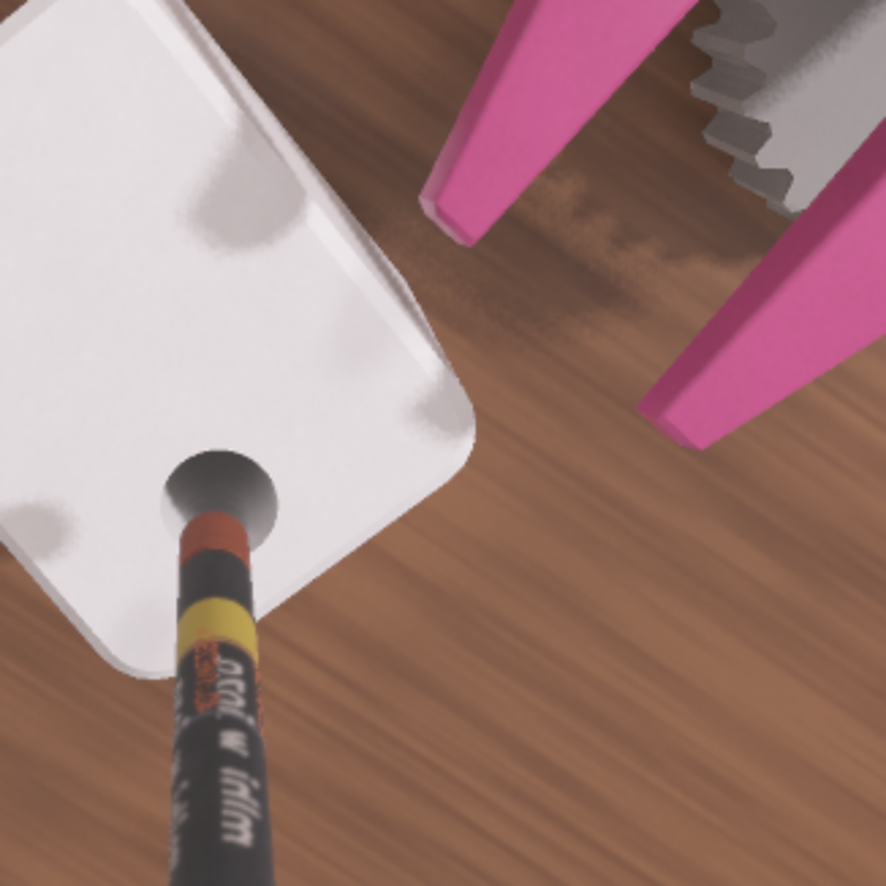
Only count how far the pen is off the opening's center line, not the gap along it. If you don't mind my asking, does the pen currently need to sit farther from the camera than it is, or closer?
farther
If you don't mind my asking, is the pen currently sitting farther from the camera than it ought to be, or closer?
closer
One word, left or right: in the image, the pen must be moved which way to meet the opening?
right
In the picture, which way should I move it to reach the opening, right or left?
right
